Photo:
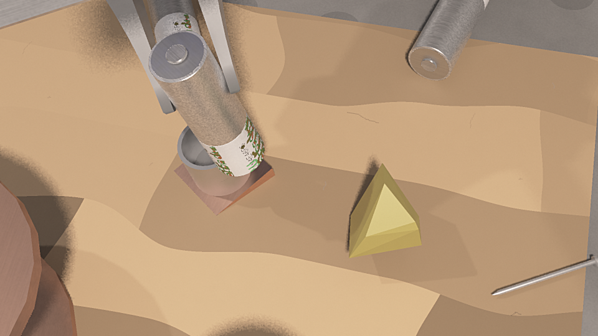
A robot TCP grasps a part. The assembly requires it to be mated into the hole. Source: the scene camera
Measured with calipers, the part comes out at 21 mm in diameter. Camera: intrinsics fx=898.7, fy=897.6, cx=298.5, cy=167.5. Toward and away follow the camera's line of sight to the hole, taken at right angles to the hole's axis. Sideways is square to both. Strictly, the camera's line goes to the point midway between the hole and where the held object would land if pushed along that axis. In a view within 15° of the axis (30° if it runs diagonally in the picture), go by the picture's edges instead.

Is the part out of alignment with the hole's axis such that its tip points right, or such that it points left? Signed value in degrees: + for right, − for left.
+4
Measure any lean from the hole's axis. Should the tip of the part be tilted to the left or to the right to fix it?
The tip should be tilted to the left.
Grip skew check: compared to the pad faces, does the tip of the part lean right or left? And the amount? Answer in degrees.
Right, 3 deg
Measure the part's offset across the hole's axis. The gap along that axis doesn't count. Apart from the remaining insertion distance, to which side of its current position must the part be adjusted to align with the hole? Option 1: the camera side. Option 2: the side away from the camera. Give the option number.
2
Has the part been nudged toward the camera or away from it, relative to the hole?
Toward it
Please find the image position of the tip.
(239, 153)
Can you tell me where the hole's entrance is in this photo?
(207, 142)
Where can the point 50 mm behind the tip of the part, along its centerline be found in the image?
(197, 87)
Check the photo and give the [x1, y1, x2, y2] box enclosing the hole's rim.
[181, 119, 234, 165]
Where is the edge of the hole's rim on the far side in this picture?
(197, 122)
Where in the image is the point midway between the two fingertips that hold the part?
(203, 102)
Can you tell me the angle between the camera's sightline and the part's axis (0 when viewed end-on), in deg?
34 deg
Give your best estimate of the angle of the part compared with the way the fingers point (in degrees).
49 deg
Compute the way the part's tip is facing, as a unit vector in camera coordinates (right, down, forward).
[0.24, 0.45, 0.86]
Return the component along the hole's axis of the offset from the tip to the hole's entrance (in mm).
1.7 mm
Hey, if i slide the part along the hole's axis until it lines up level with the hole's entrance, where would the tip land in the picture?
(240, 155)
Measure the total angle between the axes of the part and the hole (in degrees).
4 deg
